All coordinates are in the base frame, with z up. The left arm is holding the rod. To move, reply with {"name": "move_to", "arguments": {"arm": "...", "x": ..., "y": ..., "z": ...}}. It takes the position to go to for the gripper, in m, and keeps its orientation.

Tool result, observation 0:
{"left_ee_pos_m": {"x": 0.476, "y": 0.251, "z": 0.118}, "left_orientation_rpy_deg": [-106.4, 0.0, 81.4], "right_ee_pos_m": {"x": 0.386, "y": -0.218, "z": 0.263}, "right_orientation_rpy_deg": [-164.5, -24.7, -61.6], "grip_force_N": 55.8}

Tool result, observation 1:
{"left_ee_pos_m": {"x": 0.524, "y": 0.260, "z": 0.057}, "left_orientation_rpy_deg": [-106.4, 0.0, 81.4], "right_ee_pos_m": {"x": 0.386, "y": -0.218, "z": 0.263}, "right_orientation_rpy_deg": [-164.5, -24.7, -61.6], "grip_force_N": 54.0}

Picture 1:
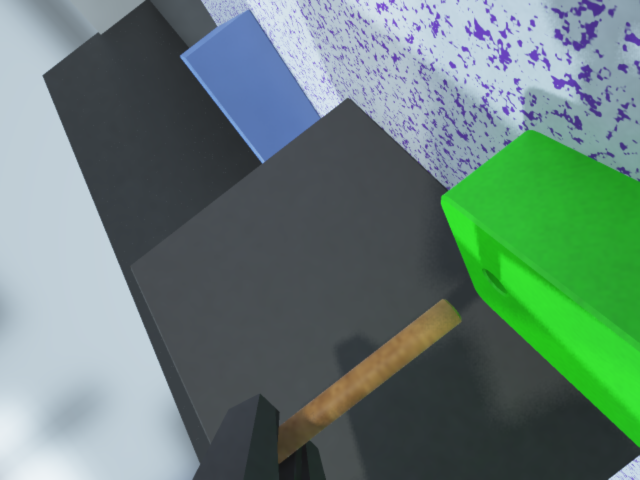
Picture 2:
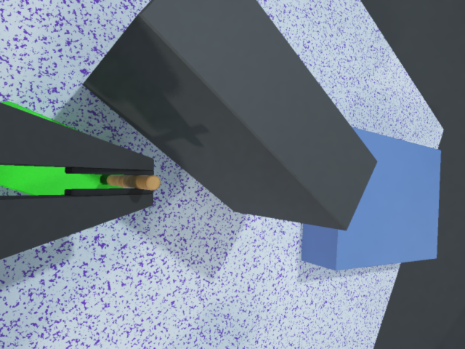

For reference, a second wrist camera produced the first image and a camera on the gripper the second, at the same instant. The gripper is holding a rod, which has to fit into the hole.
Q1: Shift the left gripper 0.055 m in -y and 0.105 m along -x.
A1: {"name": "move_to", "arguments": {"arm": "left", "x": 0.419, "y": 0.205, "z": 0.057}}
